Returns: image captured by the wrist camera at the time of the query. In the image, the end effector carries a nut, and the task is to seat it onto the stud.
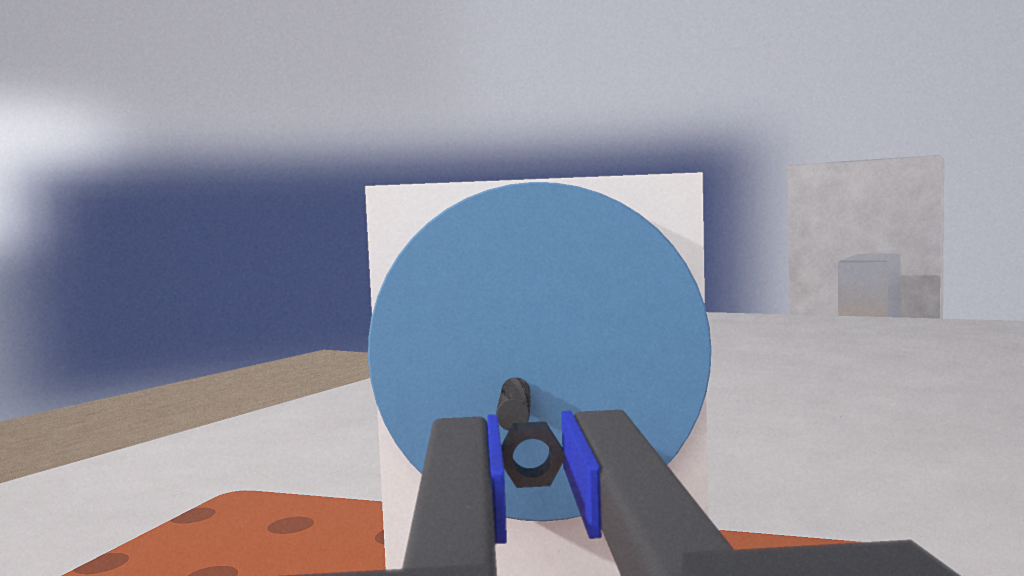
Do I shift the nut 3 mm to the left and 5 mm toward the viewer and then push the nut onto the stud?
Not yet. Swing the nut's back end 5 deg to the left, pivoting on its leading end. Then make that move, and slide it straight on.
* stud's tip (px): (512,415)
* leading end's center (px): (530,449)
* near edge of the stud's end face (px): (514,398)
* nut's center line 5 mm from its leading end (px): (532,458)
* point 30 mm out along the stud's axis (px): (505,469)
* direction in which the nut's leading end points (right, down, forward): [-0.05, -0.08, 1.00]

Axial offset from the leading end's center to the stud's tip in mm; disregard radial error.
Can't tell exactly when looking along the axis: about 0 to 14 mm. A side view would help.
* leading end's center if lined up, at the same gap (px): (511,421)
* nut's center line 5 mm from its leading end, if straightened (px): (529,458)
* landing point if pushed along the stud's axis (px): (530,442)
